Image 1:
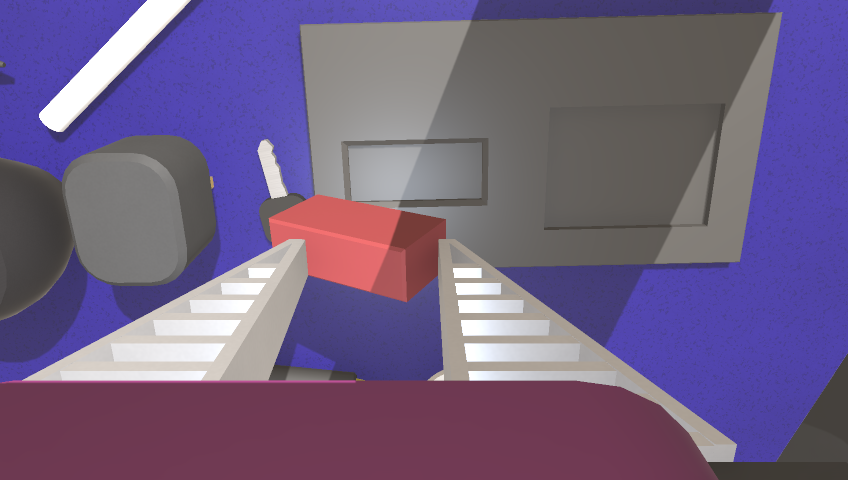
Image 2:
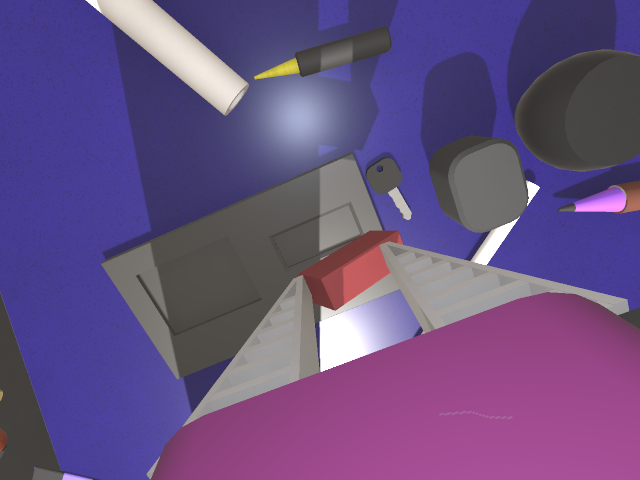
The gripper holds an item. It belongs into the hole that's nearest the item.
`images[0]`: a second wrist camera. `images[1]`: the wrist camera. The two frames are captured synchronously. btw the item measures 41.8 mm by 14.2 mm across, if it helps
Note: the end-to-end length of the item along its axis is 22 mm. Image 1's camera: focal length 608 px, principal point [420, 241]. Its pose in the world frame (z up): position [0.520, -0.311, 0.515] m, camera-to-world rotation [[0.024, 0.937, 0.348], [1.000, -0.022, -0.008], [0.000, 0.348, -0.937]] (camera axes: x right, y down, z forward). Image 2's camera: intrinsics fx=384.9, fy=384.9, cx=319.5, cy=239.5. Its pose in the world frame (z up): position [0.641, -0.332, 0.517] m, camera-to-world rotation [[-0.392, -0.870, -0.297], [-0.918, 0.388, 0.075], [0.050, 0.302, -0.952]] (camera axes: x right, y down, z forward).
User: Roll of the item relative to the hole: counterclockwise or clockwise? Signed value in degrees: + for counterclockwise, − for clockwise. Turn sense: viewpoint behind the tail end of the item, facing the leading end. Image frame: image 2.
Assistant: -1
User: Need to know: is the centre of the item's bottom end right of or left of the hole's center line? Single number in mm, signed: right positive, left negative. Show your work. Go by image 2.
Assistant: Leading end at [340, 264], hole at [317, 238]
Gap along the axis ≈ 56.7 mm
Pushed straight in, it lands at [331, 230]
Its miss has a component of 14.9 px right
Scale that way ≈ 1.68 px/mm
Offset = 14.9 / 1.68 = 8.9 mm
So: 8.9
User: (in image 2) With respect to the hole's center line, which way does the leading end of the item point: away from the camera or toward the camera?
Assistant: Away
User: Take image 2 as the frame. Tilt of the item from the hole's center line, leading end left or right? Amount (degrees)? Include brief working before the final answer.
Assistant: Leading end at [340, 264]
20 mm back along its center line: [366, 268]
If it were straight, that would be at [345, 282]
The difference has a component of 23.3 px right
At about 2.46 px/mm, that's 23.3 / 2.46 = 9.5 mm
Its tail end leans asin(9.5 / 20) = 28° that way, so its leading end points left
So: Left, 28°
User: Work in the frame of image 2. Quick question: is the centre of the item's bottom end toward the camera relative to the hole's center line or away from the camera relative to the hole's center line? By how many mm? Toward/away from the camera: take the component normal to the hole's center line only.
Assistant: Toward, 3.1 mm
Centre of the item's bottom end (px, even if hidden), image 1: [380, 228]
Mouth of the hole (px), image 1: [415, 174]
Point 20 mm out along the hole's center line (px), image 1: [415, 188]
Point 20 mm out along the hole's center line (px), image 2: [319, 248]
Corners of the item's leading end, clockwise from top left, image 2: [299, 274], [368, 232], [378, 256], [311, 299]
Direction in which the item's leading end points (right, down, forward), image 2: [-0.48, -0.02, 0.88]
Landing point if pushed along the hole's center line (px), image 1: [390, 178]
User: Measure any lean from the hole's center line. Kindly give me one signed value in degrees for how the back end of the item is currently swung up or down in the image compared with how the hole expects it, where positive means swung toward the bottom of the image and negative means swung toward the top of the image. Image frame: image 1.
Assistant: +4°
